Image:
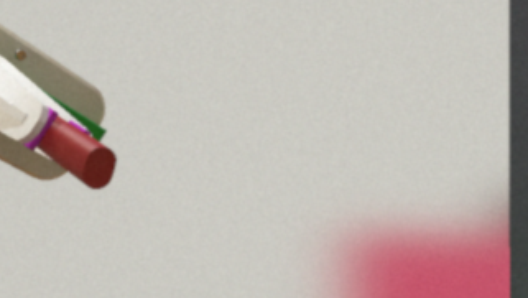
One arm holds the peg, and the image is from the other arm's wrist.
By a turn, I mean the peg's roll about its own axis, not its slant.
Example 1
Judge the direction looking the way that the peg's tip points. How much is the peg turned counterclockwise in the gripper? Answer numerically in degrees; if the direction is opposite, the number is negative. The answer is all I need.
-19.8
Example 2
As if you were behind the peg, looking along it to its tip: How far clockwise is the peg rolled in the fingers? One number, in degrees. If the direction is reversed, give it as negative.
19.8
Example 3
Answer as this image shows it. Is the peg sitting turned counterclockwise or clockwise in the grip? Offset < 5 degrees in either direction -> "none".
counterclockwise
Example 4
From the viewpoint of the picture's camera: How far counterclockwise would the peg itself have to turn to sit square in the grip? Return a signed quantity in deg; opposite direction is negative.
-19.8
